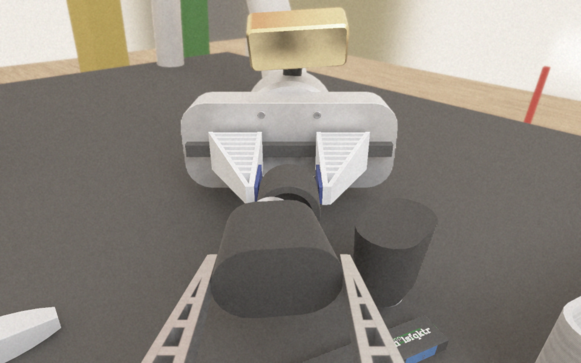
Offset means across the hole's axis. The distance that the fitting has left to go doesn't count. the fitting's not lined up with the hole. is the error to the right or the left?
to the left
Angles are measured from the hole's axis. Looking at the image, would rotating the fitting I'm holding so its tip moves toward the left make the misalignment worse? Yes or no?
Yes
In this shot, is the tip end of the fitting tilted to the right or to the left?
It's tilted to the left.
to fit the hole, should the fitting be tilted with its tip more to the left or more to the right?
right
